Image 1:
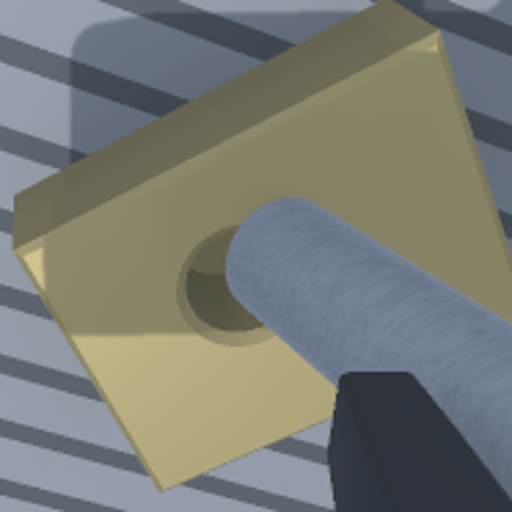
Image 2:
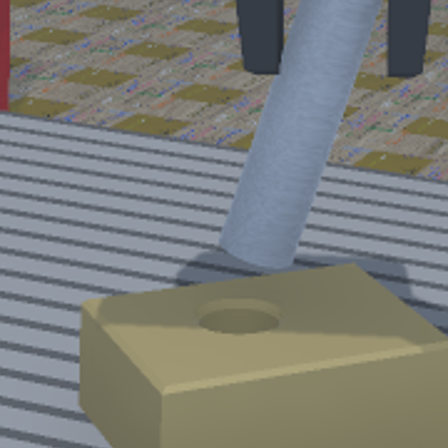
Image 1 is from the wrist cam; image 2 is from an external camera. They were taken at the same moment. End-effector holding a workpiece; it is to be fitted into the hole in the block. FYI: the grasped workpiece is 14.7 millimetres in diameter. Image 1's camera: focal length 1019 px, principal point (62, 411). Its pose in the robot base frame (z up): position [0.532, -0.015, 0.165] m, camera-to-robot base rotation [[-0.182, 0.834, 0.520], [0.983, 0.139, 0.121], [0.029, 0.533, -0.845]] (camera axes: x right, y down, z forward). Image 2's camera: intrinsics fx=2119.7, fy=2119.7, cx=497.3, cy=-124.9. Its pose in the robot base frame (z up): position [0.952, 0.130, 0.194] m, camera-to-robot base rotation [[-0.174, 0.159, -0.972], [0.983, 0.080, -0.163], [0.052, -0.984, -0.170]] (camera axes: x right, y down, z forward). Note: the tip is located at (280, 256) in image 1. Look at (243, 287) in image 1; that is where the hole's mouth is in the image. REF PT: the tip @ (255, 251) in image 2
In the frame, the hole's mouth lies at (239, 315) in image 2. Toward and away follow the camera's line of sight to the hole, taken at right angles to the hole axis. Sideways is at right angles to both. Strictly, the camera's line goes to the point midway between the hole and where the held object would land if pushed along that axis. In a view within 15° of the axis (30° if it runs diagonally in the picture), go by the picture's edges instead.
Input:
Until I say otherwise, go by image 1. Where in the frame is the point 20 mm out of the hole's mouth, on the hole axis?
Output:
(274, 360)
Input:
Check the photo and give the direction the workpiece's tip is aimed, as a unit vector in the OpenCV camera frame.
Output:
[-0.31, -0.48, 0.82]
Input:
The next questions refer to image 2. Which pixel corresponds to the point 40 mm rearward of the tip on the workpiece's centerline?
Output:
(321, 58)
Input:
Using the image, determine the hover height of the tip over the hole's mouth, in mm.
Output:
10 mm
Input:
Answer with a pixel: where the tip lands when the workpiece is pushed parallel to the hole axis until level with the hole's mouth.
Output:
(253, 299)
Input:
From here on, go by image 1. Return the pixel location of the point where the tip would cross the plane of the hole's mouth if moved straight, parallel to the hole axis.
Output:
(264, 225)
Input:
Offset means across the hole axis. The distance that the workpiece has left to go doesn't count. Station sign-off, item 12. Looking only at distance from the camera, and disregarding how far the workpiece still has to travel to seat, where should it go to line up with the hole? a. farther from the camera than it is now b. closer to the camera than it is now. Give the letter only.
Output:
a
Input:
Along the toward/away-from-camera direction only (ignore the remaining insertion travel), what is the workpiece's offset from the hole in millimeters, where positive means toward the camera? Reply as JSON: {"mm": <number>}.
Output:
{"mm": 7}
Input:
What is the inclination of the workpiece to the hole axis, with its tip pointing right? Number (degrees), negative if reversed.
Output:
-15
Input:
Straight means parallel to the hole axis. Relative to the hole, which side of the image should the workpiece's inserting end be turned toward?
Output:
Right
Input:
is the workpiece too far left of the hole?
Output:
no
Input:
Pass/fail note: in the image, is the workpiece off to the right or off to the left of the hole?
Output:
Off to the right
